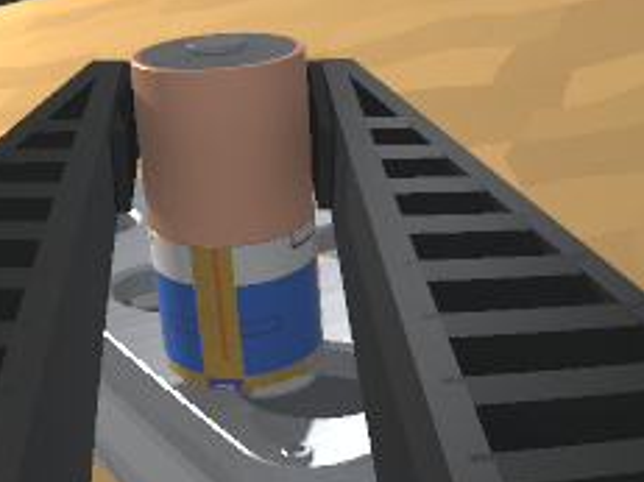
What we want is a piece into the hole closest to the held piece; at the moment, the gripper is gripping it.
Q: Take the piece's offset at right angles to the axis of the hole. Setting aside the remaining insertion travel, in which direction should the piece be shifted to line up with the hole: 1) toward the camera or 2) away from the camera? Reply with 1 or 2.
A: 2

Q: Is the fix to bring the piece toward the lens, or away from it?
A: Away from the lens, 3.8 mm.

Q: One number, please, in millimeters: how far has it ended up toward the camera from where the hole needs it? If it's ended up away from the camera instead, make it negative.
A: +3.8 mm

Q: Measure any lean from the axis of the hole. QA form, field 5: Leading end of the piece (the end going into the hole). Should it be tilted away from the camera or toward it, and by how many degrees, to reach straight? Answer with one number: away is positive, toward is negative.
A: -3°

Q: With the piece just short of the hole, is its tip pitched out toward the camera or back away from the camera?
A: Back away from the camera

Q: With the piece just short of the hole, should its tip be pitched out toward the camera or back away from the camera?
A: Out toward the camera

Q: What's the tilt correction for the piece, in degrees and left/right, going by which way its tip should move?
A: 4° left

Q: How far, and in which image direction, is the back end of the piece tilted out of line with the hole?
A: 4° to the left

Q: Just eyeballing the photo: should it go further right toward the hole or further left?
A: It should go further right.

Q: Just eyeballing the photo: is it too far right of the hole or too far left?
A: It's too far left.
